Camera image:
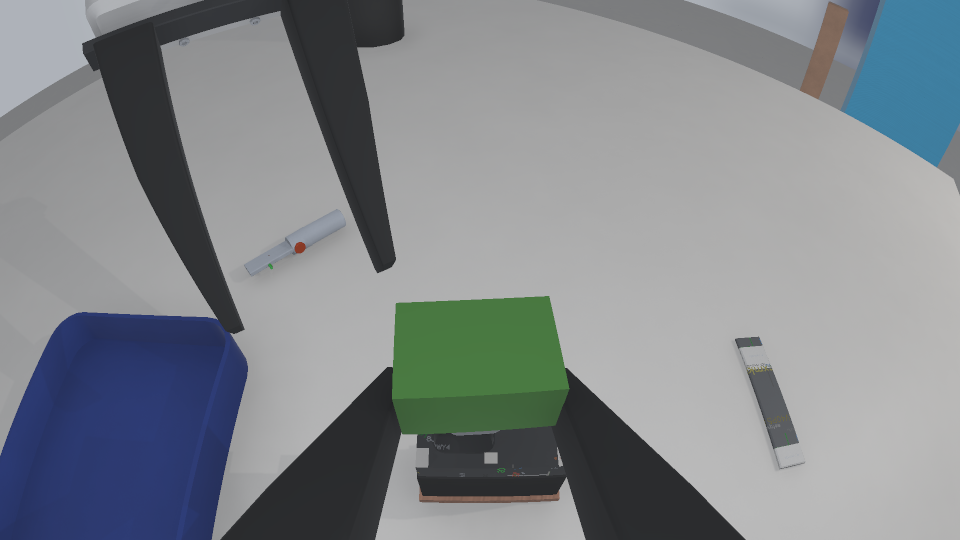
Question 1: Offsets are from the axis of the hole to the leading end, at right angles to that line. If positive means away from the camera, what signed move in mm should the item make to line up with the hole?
-1.2 mm

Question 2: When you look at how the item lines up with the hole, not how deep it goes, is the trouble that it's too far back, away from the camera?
Yes

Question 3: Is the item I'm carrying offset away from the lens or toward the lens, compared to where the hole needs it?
It's offset away from the lens.

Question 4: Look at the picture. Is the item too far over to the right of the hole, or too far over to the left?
right

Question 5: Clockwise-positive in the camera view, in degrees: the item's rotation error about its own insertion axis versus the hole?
-3.9°

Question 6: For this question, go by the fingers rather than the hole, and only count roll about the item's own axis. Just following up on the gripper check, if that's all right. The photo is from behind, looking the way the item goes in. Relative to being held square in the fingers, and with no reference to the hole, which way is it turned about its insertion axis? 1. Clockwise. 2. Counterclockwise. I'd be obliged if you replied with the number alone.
2

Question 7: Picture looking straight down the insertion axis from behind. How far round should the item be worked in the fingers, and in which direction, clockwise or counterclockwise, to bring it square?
3.9° clockwise

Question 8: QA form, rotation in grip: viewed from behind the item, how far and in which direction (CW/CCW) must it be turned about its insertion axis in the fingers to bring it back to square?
3.9° CW
